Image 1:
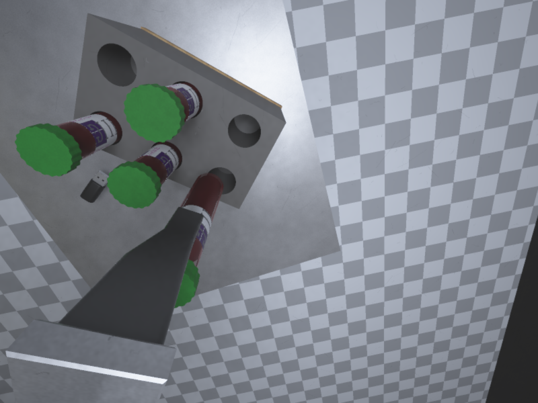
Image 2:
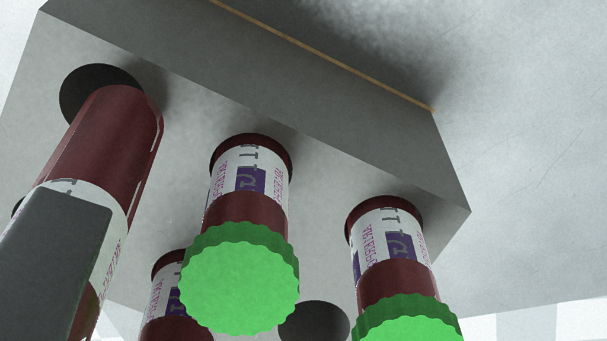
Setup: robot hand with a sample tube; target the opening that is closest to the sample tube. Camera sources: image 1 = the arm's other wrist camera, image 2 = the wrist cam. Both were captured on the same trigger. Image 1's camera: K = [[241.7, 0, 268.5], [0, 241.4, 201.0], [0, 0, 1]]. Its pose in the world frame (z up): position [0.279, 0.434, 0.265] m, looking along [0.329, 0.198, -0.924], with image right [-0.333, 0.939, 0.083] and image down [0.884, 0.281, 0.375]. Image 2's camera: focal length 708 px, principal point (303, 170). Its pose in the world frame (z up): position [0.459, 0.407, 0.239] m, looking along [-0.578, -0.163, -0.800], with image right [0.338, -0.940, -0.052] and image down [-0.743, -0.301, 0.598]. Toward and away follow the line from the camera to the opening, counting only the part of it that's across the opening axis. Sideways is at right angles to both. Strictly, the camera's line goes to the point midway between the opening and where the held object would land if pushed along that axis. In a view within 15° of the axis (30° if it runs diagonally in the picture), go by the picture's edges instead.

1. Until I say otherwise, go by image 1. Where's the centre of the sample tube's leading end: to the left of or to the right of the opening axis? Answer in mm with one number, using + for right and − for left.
-7

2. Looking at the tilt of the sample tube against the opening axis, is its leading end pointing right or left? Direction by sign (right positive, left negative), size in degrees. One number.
0
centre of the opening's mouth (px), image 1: (220, 181)
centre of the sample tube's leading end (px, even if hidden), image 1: (209, 185)
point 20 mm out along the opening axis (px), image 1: (216, 192)
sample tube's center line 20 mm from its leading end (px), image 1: (204, 197)
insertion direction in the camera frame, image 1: [-0.02, -0.49, 0.87]
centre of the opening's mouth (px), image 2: (103, 104)
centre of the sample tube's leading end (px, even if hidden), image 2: (123, 121)
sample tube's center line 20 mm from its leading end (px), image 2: (106, 157)
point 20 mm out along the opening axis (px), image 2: (85, 137)
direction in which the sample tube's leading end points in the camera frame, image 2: [-0.02, -0.49, 0.87]
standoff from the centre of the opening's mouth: 9 mm
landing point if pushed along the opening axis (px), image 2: (130, 106)
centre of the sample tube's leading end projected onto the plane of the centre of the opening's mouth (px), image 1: (211, 180)
